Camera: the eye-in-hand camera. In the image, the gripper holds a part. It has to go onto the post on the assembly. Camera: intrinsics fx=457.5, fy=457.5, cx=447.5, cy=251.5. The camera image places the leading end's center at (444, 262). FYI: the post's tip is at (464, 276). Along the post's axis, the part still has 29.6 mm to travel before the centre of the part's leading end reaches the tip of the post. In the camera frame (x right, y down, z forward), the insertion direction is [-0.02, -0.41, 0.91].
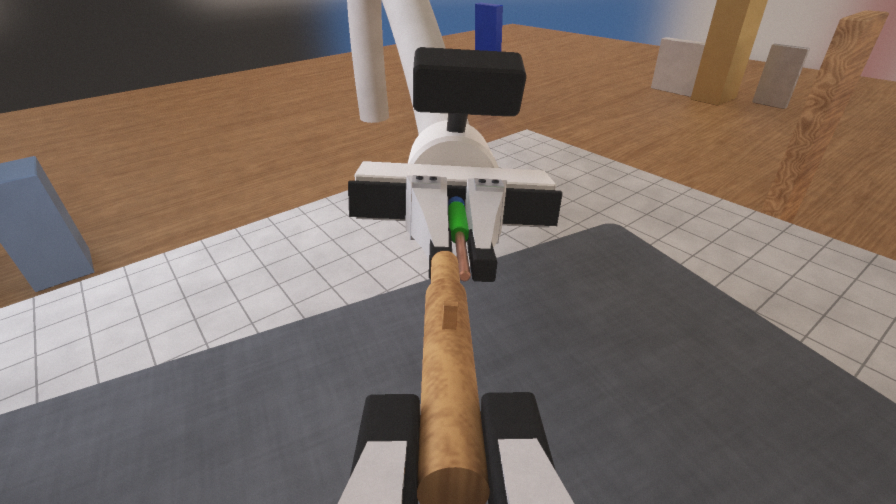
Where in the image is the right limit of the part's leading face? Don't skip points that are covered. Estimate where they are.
(458, 261)
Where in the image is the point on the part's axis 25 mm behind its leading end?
(446, 299)
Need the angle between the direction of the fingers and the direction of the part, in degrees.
0
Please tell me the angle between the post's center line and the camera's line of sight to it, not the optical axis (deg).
27
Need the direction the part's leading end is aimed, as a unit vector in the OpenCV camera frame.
[-0.02, -0.41, 0.91]
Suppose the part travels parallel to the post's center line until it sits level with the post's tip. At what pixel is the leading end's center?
(443, 231)
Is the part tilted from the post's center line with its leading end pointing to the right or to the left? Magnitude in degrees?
0°
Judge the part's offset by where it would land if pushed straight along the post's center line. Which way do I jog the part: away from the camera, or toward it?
away
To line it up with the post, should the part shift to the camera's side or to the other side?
the other side
